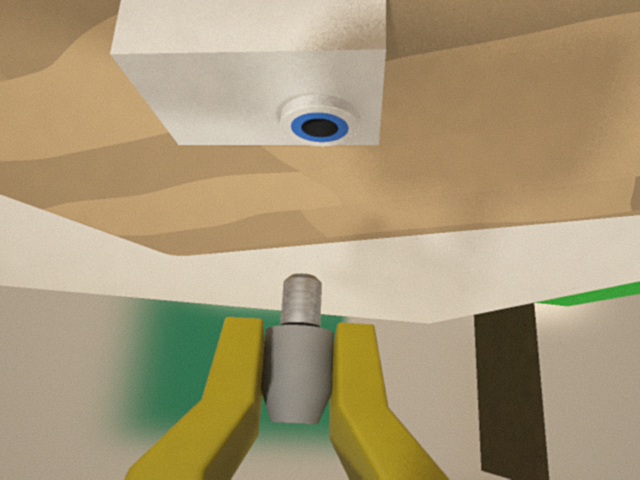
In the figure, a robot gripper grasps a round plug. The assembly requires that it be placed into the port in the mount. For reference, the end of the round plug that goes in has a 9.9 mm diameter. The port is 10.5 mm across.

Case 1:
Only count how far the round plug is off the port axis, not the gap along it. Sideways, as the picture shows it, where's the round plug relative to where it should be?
Too far left
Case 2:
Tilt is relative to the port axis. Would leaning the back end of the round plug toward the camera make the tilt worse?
Yes
